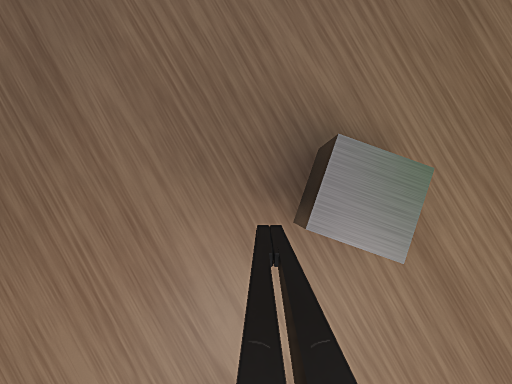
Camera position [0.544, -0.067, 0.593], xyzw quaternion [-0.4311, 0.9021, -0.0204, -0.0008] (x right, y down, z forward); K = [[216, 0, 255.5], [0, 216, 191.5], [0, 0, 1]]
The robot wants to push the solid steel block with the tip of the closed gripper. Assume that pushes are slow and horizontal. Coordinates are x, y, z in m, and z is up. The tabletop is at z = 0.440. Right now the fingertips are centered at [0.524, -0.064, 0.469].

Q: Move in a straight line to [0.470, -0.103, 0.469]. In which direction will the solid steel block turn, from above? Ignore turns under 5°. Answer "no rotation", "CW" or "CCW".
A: no rotation

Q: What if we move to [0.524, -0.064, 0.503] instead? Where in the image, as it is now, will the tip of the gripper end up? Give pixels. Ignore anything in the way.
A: [275, 242]
